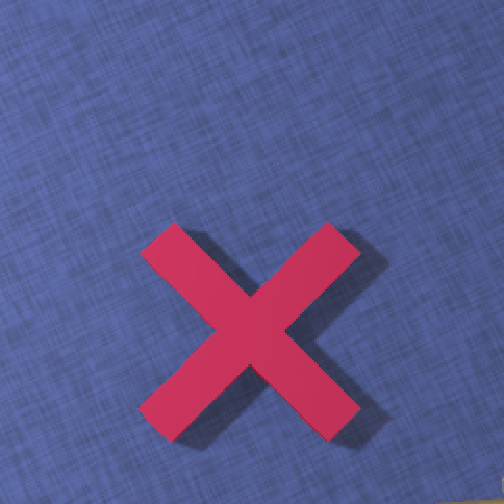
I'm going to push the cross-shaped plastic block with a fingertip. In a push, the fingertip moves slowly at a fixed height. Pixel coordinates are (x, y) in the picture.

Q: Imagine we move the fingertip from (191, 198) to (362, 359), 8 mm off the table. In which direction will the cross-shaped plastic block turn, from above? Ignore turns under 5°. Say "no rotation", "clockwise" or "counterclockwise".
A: clockwise
